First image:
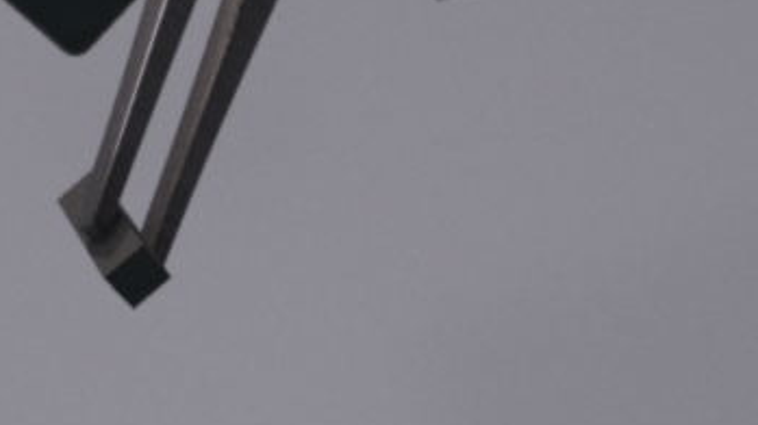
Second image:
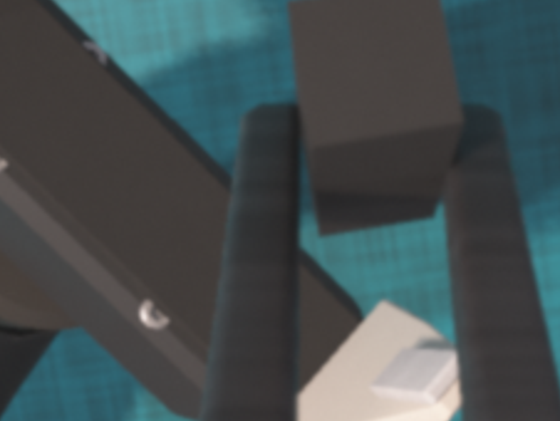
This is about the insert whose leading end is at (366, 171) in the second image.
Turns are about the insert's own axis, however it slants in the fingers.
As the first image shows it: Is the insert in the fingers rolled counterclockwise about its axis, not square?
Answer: No

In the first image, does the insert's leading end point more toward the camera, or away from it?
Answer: Toward

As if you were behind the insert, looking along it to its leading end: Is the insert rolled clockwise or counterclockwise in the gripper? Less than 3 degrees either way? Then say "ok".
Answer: Counterclockwise

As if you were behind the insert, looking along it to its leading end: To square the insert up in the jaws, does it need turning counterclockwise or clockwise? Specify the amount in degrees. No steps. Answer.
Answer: Clockwise, 9 degrees

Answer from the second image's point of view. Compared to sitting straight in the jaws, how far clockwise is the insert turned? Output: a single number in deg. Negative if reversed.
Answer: -9
